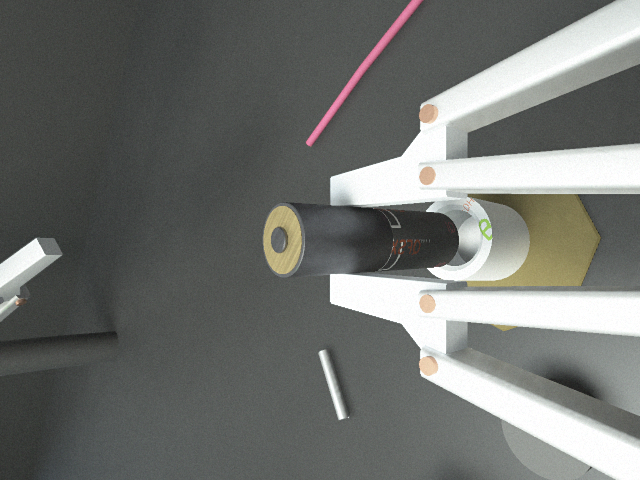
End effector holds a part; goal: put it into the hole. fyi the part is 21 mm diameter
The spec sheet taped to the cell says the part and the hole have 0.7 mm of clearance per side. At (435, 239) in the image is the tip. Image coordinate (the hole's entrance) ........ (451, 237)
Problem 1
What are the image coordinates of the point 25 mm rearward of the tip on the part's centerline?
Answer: (391, 239)
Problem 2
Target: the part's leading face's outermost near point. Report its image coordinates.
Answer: (459, 242)
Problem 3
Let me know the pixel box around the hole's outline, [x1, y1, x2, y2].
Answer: [428, 209, 477, 265]
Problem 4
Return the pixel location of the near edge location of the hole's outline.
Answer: (477, 240)
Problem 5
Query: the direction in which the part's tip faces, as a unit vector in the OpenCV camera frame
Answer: [0.78, 0.00, 0.63]
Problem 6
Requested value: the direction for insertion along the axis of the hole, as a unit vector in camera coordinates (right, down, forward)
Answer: [0.77, 0.06, 0.63]
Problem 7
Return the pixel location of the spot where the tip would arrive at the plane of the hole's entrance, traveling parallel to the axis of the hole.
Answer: (448, 241)
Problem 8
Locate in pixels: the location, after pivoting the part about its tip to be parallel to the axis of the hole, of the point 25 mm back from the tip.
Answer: (391, 235)
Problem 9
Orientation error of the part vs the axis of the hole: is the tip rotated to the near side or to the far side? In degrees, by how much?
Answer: 0.4 degrees to the near side
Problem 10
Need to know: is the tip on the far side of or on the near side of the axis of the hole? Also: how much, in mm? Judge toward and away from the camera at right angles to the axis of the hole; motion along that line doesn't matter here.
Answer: 1 mm to the far side
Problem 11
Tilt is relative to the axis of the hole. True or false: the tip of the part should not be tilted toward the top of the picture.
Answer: True
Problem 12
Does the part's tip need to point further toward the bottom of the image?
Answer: Yes
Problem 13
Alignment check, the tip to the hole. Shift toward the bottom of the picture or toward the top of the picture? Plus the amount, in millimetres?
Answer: 2 mm up
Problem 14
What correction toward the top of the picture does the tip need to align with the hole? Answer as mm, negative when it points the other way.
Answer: 2
